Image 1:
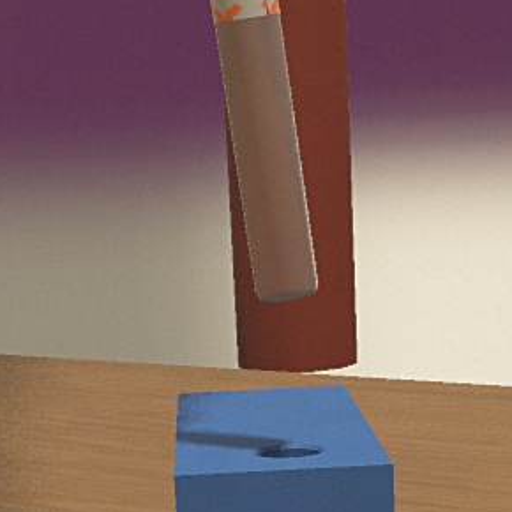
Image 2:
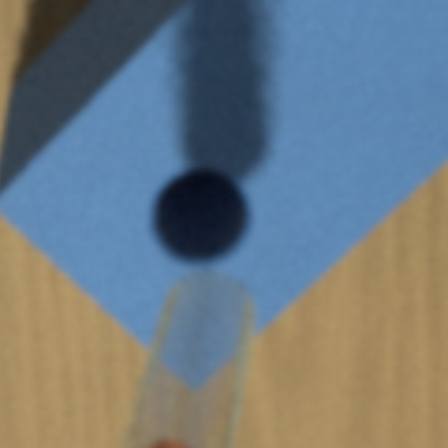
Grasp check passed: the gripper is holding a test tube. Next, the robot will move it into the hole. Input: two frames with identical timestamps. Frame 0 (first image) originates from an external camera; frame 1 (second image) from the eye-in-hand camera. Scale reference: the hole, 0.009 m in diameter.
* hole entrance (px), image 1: (288, 450)
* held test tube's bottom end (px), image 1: (287, 295)
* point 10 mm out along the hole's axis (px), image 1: (285, 377)
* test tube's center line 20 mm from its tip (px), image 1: (265, 140)
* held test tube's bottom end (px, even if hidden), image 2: (209, 312)
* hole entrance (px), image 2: (200, 217)
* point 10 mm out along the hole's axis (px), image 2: (205, 254)
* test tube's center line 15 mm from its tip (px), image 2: (193, 381)
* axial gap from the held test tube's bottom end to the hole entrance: 20.9 mm
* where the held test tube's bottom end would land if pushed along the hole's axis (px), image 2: (200, 229)
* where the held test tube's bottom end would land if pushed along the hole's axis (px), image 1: (294, 451)
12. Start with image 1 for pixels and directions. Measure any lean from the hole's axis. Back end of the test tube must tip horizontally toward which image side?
Right
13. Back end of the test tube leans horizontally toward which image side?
Left
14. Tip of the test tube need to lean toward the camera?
Yes
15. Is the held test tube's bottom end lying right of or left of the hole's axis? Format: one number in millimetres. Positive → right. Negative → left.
0.9
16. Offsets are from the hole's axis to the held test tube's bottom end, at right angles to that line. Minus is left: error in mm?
0.9 mm
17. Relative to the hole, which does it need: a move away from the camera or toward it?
away
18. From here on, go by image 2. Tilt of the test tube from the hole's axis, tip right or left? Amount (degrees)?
7 degrees right
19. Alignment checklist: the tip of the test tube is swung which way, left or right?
right
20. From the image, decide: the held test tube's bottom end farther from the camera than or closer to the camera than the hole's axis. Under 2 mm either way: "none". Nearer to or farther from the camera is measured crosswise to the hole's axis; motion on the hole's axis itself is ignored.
none
